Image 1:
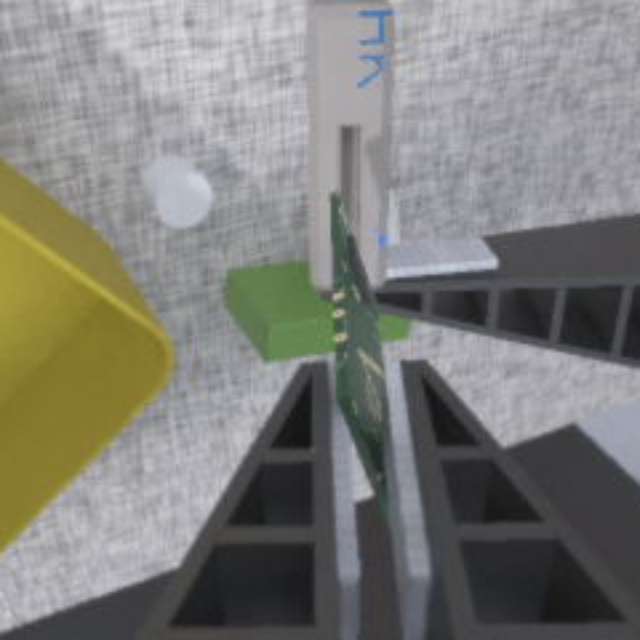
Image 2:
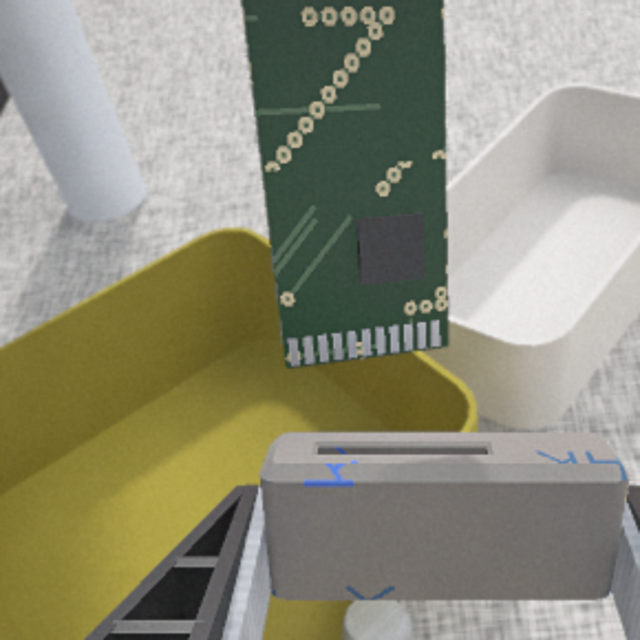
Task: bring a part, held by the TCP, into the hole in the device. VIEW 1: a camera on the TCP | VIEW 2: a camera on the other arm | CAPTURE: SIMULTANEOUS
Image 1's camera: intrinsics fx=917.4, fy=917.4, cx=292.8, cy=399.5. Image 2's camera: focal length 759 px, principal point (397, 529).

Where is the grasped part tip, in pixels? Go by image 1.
(354, 250)
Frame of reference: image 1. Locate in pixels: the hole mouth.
(350, 195)
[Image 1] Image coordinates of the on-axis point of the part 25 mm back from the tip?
(360, 326)
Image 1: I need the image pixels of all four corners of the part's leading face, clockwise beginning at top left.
(329, 192), (338, 190), (377, 303), (368, 306)
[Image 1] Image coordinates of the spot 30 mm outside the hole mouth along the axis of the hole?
(358, 266)
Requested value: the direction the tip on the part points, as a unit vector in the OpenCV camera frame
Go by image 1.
[0.02, -0.60, 0.80]
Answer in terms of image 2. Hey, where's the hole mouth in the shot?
(402, 448)
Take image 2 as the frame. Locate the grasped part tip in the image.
(368, 356)
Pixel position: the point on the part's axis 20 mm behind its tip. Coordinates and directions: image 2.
(358, 200)
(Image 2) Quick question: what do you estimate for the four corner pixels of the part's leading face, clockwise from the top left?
(284, 366), (445, 344), (449, 347), (286, 369)
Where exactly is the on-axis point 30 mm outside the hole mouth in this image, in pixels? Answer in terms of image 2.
(403, 231)
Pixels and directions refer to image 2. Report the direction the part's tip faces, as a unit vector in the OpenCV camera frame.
[0.05, 0.87, 0.48]
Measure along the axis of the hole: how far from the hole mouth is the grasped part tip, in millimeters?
13.8 mm
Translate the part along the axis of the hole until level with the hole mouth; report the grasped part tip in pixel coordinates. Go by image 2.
(370, 448)
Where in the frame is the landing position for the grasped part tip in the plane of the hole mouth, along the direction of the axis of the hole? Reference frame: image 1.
(350, 219)
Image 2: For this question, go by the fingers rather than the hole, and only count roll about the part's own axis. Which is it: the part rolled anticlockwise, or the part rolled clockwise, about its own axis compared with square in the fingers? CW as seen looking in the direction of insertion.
Anticlockwise
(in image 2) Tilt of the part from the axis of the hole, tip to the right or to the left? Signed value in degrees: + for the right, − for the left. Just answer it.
+3
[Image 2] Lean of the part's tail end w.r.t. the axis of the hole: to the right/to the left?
Left
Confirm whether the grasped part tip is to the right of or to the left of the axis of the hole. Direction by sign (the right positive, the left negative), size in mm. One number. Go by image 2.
-4.7
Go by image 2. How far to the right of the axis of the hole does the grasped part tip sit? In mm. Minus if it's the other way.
-4.7
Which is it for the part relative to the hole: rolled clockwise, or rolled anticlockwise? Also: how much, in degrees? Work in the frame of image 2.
18° anticlockwise
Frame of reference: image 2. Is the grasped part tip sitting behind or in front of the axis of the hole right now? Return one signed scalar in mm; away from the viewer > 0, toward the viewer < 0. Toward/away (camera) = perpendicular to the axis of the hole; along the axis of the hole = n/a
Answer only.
-0.1
